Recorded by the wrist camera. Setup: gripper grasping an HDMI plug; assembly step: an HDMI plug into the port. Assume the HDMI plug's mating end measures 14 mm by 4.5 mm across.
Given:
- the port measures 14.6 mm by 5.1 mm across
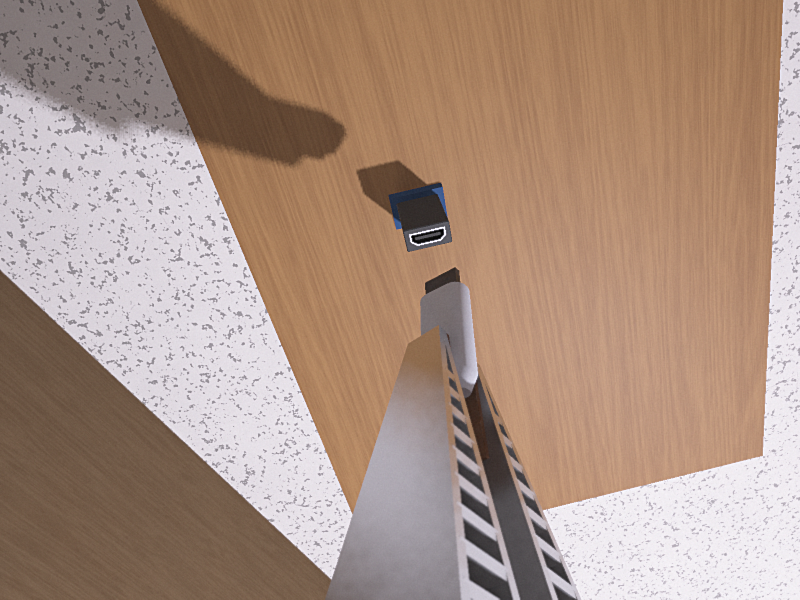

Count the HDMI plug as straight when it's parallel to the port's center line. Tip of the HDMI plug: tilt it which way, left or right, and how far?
11° to the left
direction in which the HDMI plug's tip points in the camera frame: [0.01, -0.76, 0.65]
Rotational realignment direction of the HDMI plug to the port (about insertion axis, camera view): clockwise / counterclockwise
clockwise
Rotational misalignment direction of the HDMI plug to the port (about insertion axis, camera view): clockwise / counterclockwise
counterclockwise
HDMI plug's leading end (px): (443, 277)
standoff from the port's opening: 34 mm
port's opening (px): (428, 236)
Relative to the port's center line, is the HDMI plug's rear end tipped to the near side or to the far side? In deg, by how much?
far side, 13 degrees
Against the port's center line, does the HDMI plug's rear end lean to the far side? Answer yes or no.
yes
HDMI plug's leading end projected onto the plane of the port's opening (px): (429, 236)
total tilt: 17 degrees
